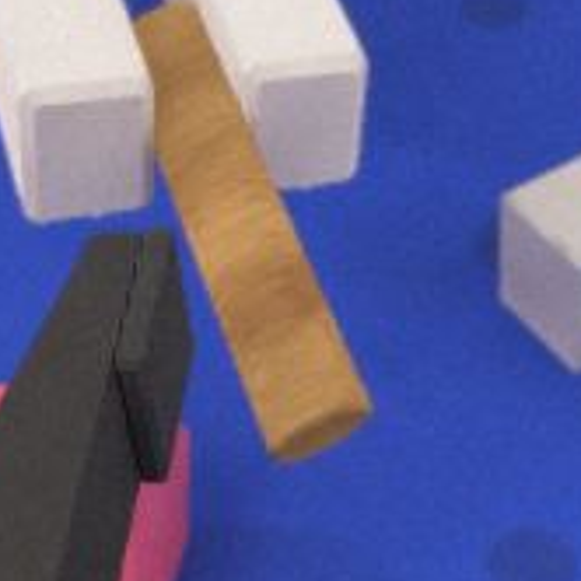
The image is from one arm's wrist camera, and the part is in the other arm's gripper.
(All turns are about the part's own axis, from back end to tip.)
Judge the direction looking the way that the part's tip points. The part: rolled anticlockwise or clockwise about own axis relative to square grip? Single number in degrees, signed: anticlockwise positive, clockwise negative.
-27
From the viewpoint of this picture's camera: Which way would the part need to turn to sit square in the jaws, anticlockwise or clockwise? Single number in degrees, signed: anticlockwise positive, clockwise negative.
-27
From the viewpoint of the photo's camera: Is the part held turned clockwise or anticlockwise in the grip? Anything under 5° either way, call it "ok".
anticlockwise
